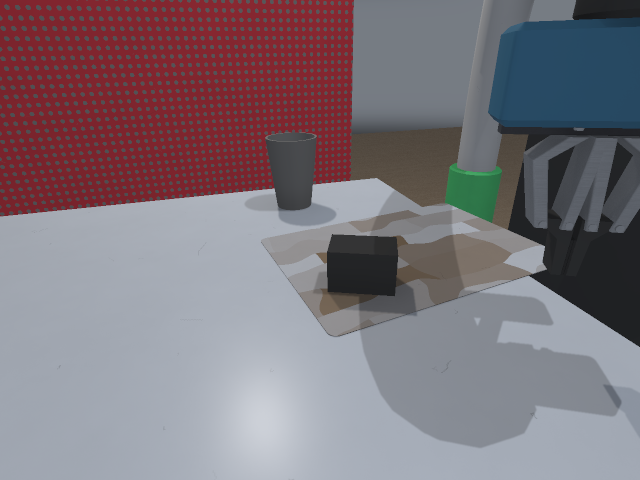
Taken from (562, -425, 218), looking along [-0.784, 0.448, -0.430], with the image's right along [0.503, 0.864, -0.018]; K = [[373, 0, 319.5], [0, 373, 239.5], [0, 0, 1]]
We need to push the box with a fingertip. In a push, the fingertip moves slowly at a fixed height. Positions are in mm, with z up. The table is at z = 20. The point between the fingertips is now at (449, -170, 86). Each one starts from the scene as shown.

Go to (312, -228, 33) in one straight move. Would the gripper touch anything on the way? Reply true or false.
true

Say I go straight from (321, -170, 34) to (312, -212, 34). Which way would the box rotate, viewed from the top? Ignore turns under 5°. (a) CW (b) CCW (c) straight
c

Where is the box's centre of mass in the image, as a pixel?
(362, 264)

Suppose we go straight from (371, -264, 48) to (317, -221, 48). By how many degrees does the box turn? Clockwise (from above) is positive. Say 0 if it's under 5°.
-30

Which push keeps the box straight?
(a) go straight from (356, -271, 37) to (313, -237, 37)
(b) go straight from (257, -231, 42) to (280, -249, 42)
(a)

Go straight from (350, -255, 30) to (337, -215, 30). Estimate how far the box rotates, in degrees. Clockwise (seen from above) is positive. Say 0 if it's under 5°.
-29

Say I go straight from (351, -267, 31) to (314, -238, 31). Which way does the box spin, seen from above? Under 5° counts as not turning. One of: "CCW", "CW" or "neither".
neither

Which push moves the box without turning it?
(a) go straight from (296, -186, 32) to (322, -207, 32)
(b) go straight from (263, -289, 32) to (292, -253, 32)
(b)

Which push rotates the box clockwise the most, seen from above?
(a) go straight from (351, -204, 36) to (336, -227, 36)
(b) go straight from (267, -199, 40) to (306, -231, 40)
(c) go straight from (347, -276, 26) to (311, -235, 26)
(a)

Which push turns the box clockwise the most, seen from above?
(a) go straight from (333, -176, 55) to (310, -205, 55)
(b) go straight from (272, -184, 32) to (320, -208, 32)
(b)
